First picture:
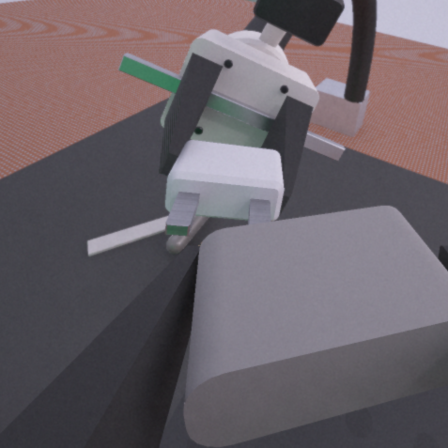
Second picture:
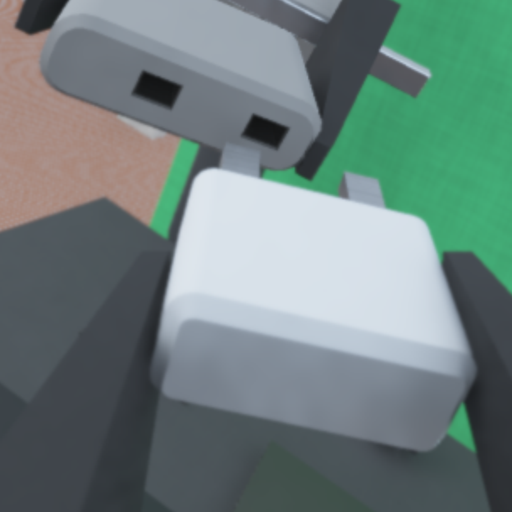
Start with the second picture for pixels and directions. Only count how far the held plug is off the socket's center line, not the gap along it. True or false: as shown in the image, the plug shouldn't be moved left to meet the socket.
False
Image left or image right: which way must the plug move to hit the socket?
Image left
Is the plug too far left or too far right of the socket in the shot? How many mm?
Right, 14.7 mm
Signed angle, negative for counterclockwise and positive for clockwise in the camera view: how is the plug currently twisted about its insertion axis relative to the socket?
-11°
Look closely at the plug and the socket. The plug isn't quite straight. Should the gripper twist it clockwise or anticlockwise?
clockwise
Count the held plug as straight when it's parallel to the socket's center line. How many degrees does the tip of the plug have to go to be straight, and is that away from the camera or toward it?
3°, toward the camera
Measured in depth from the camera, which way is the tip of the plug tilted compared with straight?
Away from the camera
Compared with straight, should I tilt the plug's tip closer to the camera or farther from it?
Closer to the camera.
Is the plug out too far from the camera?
Yes
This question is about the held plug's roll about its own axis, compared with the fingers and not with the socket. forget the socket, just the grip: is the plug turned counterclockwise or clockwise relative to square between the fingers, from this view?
clockwise
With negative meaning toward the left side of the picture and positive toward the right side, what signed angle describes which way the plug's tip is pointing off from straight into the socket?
+5°
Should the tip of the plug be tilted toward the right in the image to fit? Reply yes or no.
no
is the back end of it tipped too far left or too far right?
left
